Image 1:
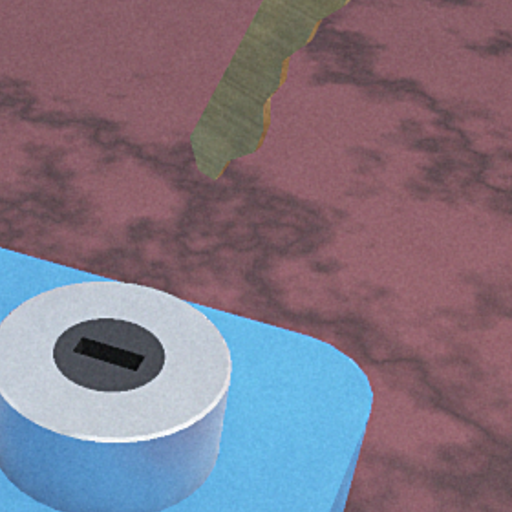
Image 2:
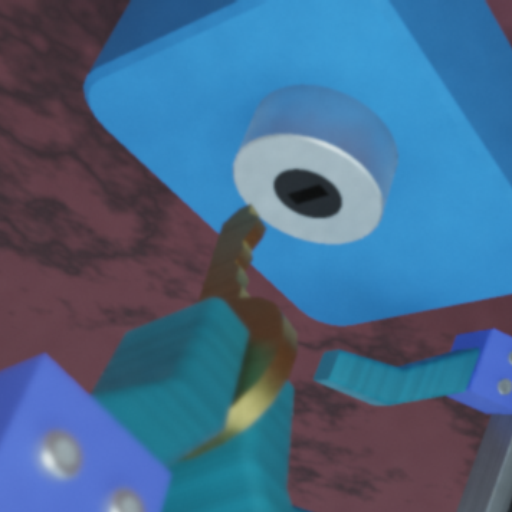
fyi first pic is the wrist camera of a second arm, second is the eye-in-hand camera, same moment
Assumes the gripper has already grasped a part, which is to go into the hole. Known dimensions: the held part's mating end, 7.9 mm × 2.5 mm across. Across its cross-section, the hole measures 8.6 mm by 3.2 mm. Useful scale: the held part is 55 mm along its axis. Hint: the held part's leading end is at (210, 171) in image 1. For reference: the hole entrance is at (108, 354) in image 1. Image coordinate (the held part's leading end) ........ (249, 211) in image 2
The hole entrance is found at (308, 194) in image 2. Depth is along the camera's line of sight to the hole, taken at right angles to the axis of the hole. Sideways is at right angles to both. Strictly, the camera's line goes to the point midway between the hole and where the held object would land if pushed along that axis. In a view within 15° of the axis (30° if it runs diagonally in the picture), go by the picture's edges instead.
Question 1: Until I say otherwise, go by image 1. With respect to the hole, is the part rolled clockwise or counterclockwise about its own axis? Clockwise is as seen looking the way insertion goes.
clockwise

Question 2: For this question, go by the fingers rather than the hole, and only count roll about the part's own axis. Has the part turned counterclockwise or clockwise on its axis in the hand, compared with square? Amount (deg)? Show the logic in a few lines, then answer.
Across its leading end, its midline runs from (202, 166) to (218, 177)
Square in the fingers, that would run from (202, 166) to (218, 177)
So it's rolled about 0°
So: 0 degrees

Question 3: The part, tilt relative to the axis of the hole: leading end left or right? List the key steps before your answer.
Leading end at (210, 171)
20 mm back along its center line: (292, 25)
If it were straight, that would be at (230, 15)
The difference has a component of 63.7 px right
At about 9.35 px/mm, that's 63.7 / 9.35 = 6.8 mm
Its rear end leans asin(6.8 / 20) = 20° that way, so its leading end points left
So: left

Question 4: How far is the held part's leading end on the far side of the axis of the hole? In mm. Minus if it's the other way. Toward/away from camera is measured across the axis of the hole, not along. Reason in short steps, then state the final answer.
Image 1: leading end at (210, 171), hole at (108, 354)
Image 2: leading end at (249, 211), hole at (308, 194)
Let g be the gap along the axis, d the offset away from image 1's camera, and s the offset to the right in image 1
s ≈ 10.0 mm
In image 1 it looks 22.6 mm out along the axis: 0.75 g + 0.66 d - 0.03 s = 22.6
In image 2 it looks -8.2 mm across the axis (right is positive): -0.93 d + 0.36 s = -8.2
Solving: g = 19.4 mm, d = 12.7 mm
So: +12.7

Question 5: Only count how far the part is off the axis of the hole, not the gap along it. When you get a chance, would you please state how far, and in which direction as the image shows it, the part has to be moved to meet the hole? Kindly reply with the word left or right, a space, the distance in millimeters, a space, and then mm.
left 10.0 mm

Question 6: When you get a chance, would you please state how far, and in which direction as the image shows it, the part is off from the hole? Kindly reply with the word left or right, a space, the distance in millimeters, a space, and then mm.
right 10.0 mm
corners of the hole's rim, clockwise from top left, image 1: (82, 336), (145, 356), (136, 371), (72, 351)
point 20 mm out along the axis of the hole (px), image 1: (118, 221)
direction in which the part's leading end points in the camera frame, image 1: [-0.32, 0.69, 0.66]
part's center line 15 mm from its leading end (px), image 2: (235, 263)
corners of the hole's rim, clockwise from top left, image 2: (286, 194), (320, 183), (329, 194), (296, 204)
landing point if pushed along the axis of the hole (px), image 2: (281, 131)
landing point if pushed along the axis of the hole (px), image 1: (194, 298)

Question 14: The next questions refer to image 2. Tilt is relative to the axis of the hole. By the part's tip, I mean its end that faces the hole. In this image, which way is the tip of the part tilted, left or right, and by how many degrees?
Left, 4 degrees

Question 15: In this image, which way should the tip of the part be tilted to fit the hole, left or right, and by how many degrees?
Right, 4 degrees

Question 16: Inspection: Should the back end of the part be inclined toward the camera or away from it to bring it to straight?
The back end should be inclined 20° away from the camera.

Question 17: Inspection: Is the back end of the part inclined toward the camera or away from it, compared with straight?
The back end is inclined 20° toward the camera.
